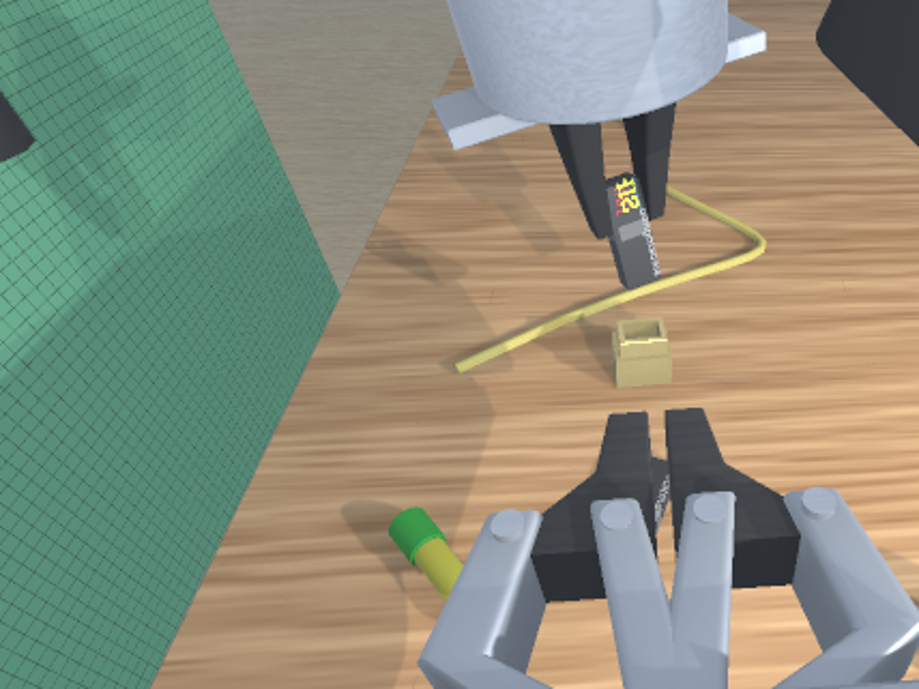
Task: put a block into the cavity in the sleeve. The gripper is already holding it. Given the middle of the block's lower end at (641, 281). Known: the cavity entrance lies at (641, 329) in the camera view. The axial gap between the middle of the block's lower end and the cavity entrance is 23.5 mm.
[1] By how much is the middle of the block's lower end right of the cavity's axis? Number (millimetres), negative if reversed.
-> -0.2
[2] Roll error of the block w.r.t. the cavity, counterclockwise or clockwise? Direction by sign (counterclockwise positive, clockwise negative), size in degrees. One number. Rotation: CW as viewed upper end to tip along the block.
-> +17
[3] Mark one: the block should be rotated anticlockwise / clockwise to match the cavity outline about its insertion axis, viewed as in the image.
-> clockwise
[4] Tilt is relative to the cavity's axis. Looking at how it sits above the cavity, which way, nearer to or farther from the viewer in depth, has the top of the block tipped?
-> Away from the viewer
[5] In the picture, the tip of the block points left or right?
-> right
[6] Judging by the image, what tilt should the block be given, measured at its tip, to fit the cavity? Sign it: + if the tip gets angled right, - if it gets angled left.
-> -13°
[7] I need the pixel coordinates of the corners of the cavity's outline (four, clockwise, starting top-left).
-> (622, 323), (657, 320), (661, 336), (624, 339)
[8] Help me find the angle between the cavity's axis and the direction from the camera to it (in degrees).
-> 48
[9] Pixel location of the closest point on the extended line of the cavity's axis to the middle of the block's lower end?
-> (641, 285)
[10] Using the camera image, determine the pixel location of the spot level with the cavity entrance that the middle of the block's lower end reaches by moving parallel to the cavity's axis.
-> (641, 326)
